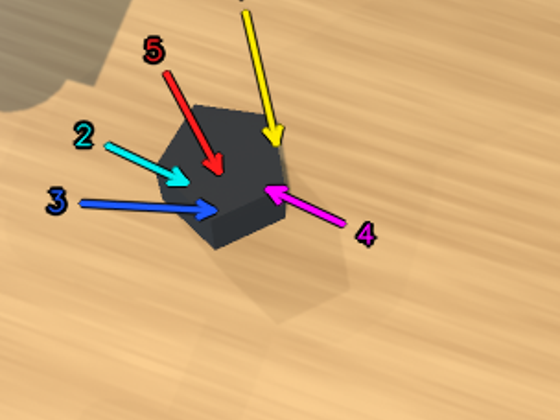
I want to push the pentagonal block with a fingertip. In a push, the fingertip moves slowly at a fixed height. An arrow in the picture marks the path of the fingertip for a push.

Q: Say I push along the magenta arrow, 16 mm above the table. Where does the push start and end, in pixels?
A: From (342, 223) to (268, 189)

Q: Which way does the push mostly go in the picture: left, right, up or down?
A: left

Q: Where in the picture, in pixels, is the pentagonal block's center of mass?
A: (225, 175)

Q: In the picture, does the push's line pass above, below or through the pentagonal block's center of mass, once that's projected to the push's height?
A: Through it

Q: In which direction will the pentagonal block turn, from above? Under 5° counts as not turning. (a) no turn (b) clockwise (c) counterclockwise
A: a
